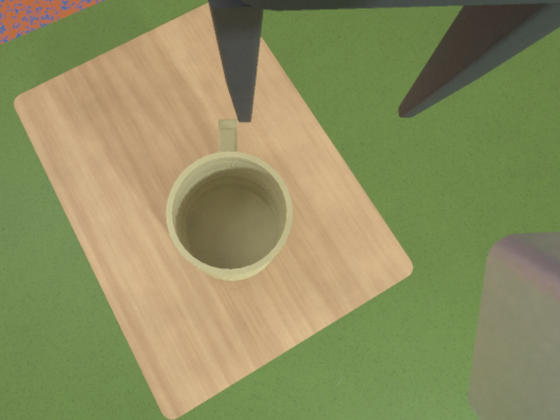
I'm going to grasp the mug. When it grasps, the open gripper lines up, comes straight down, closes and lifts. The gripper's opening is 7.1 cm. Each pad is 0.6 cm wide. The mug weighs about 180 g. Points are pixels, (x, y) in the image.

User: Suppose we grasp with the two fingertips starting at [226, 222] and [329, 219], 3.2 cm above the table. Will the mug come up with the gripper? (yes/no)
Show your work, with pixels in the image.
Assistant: Way in: clear.
The fingers overlap it by 4.3 cm from their tips.
Width at the pads: 0.4 cm
Once gripped, the pads press on it about 10° from head-on.
Weight: about 180 g
Center of mass: [230, 215], 3.5 cm horizontally from the middle of where it's gripped
The pads can hold that.
Answer: yes
